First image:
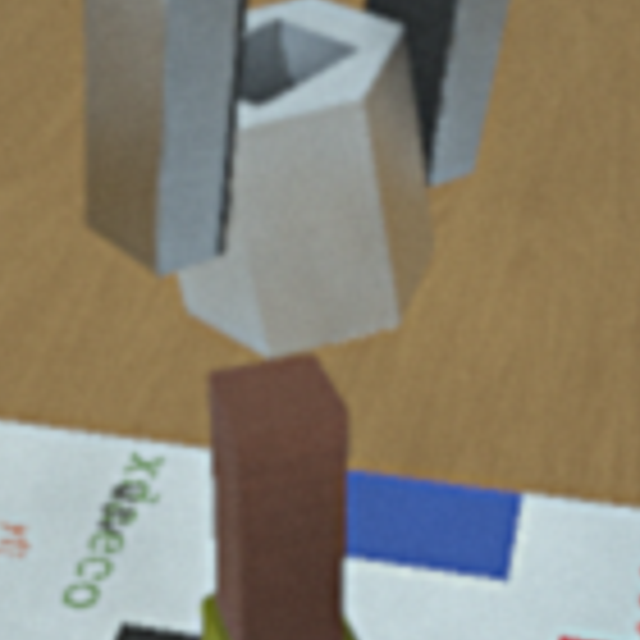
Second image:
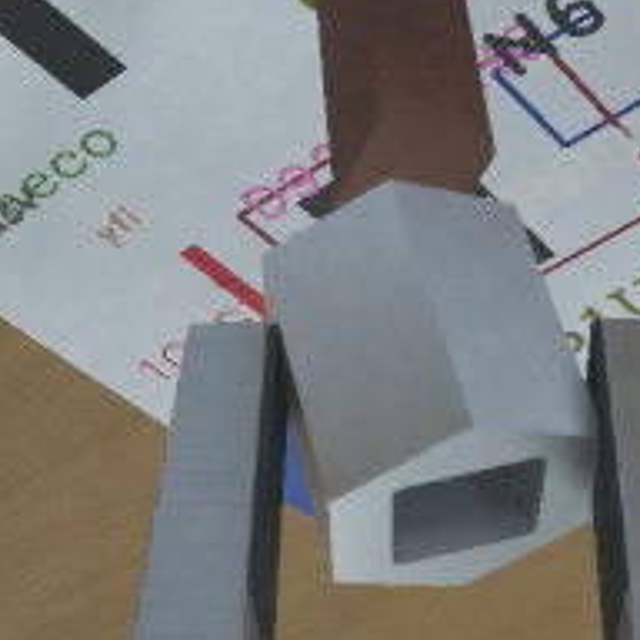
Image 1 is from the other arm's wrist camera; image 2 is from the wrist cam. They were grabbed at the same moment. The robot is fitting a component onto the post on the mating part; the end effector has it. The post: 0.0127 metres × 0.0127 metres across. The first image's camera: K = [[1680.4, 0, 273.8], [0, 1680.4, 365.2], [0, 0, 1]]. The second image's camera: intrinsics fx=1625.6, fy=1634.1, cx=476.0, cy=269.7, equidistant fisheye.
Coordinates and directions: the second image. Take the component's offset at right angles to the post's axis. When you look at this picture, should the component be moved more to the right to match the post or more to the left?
right

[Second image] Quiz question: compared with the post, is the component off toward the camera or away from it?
Toward it

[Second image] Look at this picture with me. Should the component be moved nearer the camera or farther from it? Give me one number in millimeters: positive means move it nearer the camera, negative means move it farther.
-1.7 mm

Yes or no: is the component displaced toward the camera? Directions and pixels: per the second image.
Yes

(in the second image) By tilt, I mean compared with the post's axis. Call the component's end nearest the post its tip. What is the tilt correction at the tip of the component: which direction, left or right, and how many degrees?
Right, 9°

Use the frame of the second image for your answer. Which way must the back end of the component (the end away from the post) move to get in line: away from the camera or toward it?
Toward it

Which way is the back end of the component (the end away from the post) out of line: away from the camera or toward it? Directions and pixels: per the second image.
Away from the camera

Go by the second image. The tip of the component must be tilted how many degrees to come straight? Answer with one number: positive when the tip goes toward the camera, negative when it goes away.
-5°

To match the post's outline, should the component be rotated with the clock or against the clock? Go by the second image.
with

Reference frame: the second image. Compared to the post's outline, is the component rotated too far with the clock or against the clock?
against
